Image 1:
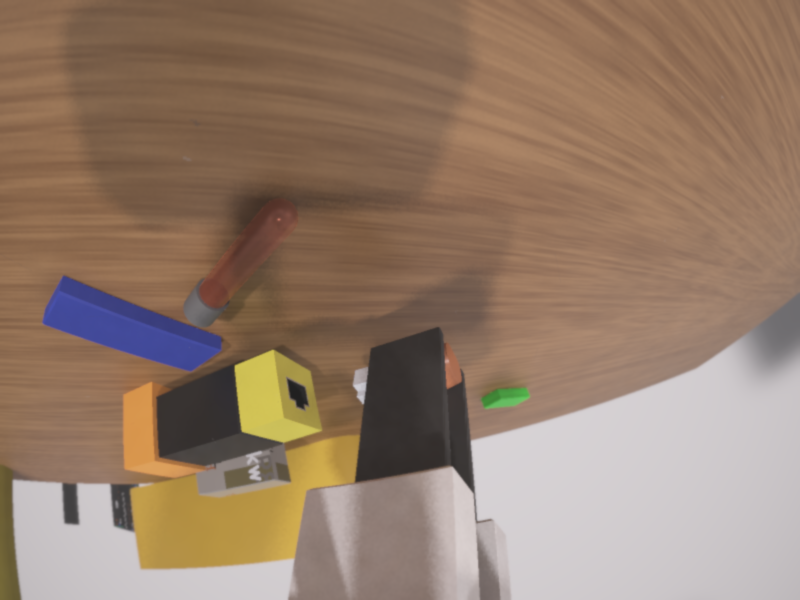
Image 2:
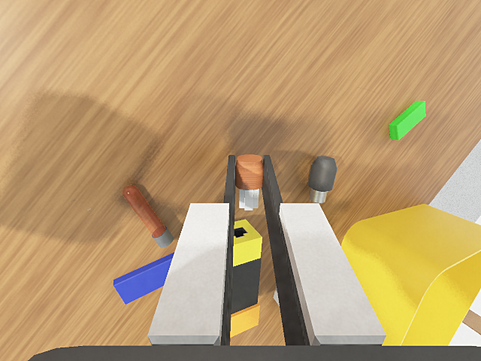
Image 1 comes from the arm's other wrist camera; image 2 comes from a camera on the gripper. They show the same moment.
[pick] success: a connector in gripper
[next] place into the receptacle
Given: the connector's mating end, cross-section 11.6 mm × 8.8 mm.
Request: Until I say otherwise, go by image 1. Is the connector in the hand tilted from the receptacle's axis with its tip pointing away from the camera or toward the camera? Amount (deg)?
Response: Away, 8°
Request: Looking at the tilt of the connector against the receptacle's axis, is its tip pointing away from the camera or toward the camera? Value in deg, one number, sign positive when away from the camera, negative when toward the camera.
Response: 8
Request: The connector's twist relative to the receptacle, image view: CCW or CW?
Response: CW
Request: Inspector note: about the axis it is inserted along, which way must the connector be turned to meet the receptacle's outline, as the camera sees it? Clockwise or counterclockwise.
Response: counterclockwise
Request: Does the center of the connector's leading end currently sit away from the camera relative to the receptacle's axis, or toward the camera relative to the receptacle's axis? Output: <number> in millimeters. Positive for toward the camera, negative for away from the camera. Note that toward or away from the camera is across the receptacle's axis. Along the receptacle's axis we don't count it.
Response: -3.5
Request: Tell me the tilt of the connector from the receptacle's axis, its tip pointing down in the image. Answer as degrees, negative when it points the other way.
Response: -4
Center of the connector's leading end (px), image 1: [362, 388]
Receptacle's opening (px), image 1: [297, 392]
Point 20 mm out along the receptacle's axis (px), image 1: [348, 373]
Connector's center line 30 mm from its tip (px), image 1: [446, 364]
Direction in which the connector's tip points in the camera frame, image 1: [-0.91, 0.32, 0.28]
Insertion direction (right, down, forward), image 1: [-0.92, 0.38, 0.13]
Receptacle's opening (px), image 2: [236, 231]
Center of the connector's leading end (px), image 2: [248, 205]
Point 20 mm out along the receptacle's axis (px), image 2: [237, 205]
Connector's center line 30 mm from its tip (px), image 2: [249, 162]
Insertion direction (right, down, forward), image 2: [-0.04, 0.93, 0.36]
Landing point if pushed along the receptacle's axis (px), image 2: [246, 233]
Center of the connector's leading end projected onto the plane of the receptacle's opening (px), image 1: [308, 407]
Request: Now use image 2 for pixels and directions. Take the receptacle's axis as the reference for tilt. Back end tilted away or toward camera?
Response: toward
